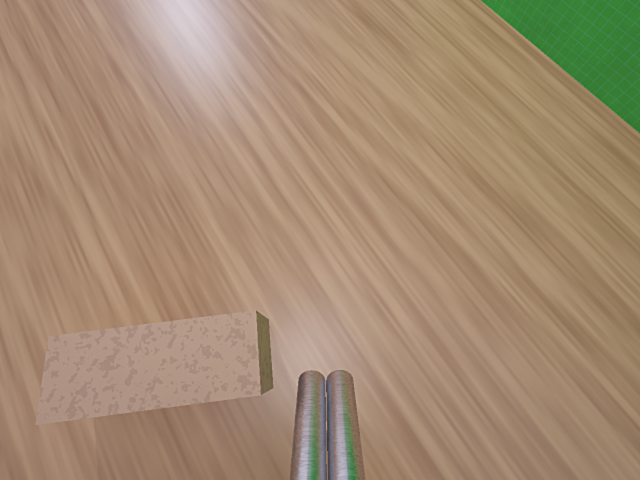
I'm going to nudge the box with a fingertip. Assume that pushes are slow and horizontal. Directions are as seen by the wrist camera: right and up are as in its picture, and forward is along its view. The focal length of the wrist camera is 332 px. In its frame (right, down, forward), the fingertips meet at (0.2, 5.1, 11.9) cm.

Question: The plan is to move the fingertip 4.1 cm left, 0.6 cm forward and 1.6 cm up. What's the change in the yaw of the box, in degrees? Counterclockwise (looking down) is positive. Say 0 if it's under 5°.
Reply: 8

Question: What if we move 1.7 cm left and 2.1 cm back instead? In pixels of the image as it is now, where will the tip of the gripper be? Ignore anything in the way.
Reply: (267, 414)

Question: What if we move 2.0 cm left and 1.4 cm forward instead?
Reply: (274, 368)

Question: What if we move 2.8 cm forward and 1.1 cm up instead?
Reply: (324, 330)
